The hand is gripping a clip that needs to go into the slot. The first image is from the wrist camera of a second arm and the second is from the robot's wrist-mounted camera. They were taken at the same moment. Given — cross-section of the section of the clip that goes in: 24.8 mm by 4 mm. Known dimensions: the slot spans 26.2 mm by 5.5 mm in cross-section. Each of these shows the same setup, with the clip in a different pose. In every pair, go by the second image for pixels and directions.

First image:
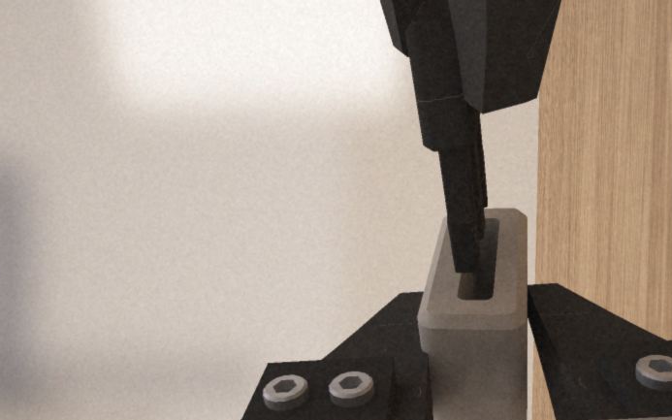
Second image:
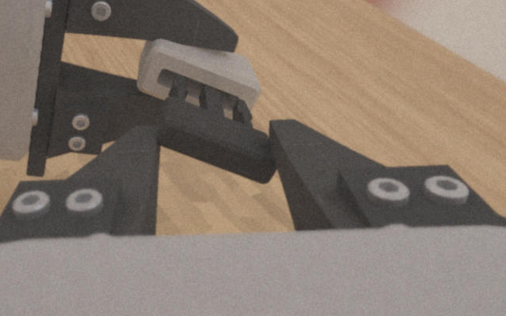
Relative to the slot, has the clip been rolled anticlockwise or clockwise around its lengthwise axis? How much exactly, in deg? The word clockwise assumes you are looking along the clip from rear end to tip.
0°

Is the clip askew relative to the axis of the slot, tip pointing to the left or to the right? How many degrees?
1° right

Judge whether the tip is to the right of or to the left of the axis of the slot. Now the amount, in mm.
3 mm right

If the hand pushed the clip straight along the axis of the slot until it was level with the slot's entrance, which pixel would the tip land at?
[208, 89]

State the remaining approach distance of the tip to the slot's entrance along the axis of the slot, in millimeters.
3 mm

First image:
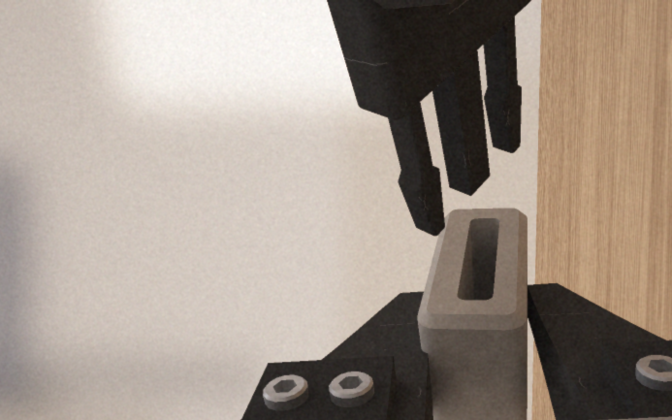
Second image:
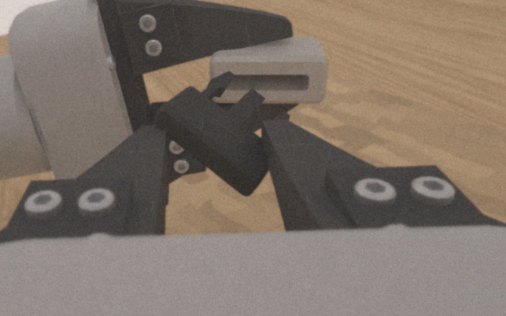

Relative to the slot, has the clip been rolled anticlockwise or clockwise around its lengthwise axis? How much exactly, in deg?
32° clockwise

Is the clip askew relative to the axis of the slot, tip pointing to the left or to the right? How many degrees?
18° right

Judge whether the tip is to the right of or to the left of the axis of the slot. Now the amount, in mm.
3 mm left

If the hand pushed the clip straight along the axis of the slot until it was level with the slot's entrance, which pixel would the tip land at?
[255, 80]

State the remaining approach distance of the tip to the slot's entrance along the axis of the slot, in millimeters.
14 mm

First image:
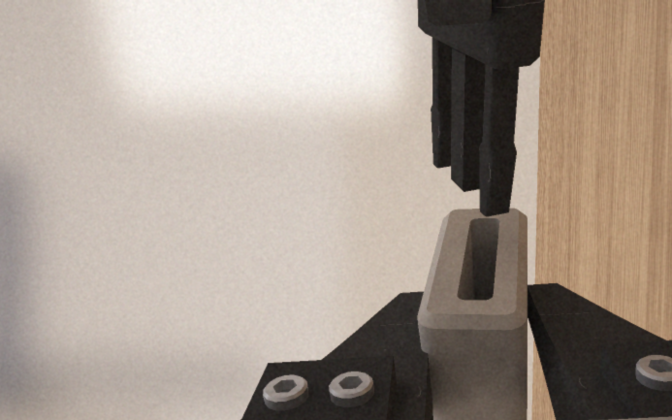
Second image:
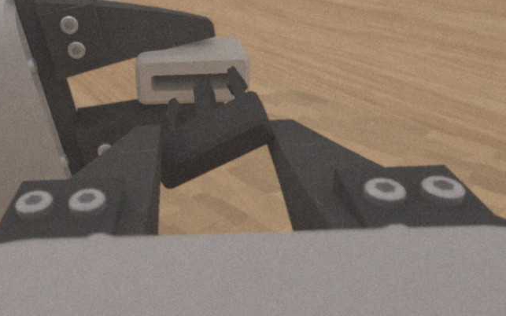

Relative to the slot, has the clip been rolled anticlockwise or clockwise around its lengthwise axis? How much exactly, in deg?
28° anticlockwise

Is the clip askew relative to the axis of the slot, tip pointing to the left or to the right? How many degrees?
0°

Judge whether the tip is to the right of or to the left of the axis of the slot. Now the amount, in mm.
3 mm right

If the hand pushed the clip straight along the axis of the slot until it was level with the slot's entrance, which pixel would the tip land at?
[201, 76]

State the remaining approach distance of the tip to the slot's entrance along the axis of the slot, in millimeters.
11 mm

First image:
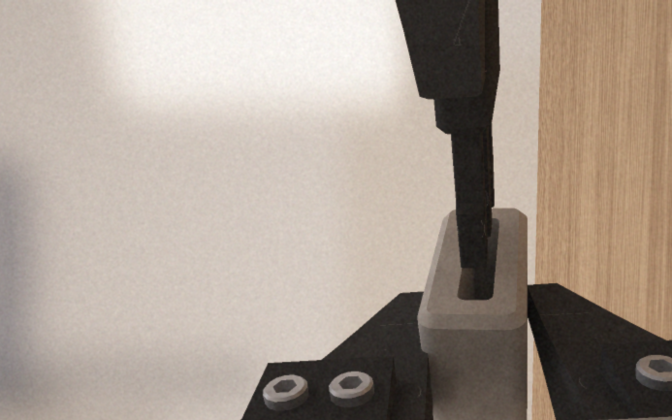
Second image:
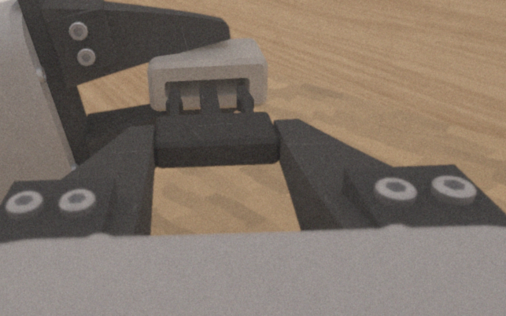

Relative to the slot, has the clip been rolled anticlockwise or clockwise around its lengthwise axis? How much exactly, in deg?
0°

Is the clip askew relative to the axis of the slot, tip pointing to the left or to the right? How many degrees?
0°

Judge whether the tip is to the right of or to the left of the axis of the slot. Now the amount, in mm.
0 mm

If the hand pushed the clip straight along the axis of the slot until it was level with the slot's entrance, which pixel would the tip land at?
[206, 88]

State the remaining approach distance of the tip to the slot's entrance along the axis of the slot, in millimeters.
4 mm

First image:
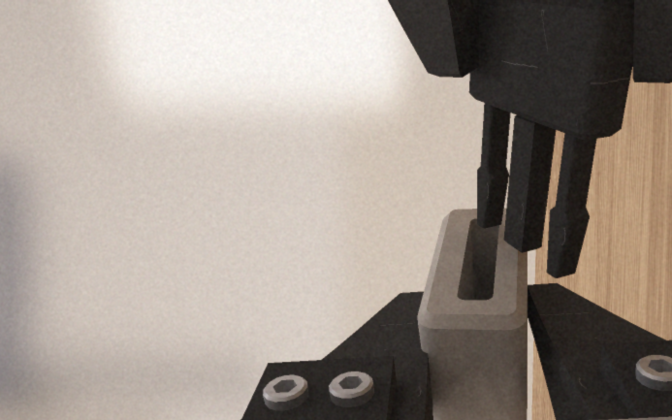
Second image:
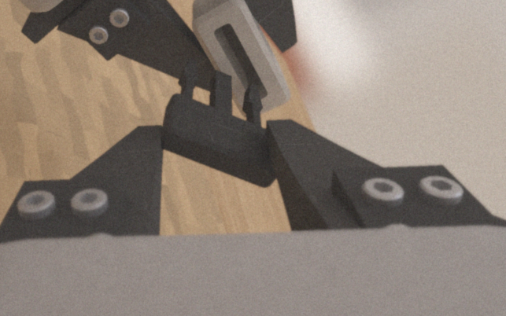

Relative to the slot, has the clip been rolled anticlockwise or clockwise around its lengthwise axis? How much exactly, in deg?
36° anticlockwise

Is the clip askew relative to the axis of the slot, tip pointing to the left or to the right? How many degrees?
4° right

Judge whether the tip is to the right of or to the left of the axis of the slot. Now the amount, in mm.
7 mm left

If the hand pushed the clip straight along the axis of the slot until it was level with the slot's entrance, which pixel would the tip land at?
[220, 75]

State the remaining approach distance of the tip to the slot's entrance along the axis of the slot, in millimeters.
2 mm

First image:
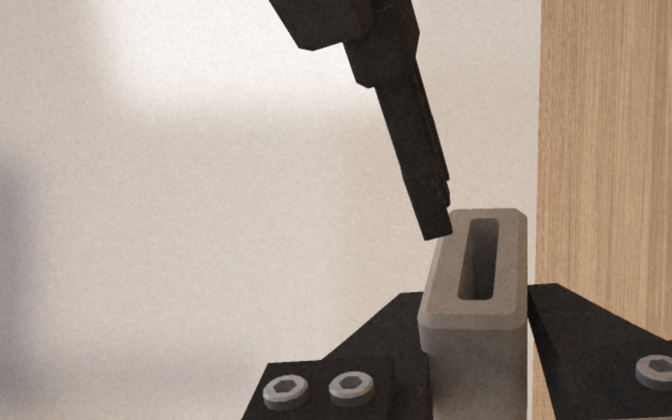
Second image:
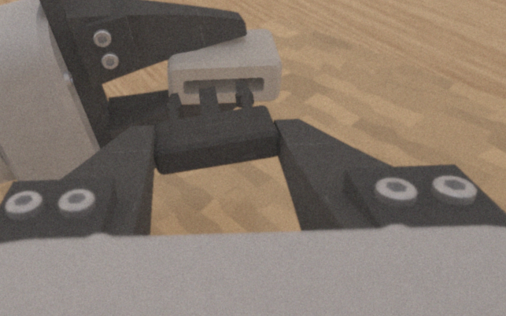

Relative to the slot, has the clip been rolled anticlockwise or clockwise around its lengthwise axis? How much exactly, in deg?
8° anticlockwise

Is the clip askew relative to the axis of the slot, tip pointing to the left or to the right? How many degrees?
2° left

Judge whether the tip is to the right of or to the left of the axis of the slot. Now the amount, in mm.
5 mm left

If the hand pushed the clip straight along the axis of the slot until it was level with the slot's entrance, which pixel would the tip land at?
[206, 72]

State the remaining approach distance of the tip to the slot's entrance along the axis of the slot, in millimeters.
12 mm
